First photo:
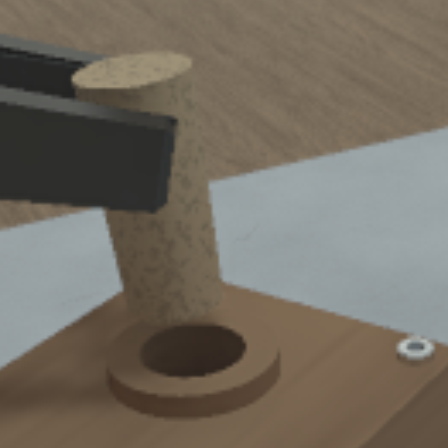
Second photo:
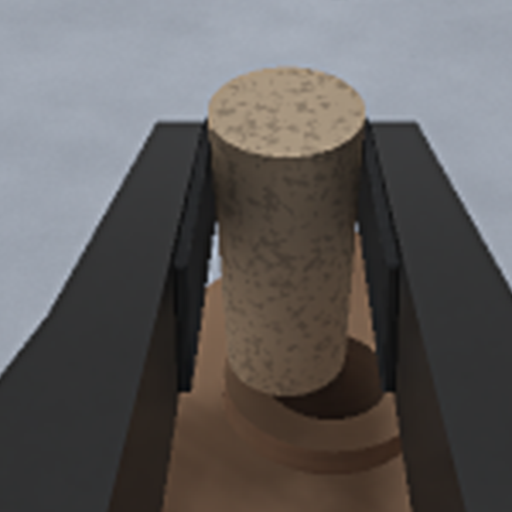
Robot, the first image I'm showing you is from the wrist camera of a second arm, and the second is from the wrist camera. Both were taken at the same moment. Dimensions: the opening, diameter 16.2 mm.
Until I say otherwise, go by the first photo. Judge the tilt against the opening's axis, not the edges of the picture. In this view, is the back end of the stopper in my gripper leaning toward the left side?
Yes
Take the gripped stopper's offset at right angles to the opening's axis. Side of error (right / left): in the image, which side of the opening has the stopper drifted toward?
Left
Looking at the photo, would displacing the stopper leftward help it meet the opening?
No
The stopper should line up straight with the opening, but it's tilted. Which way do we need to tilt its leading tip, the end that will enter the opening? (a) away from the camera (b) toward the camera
a
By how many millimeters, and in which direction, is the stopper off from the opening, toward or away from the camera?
6 mm away from the camera
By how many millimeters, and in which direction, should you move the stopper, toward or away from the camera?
6 mm toward the camera
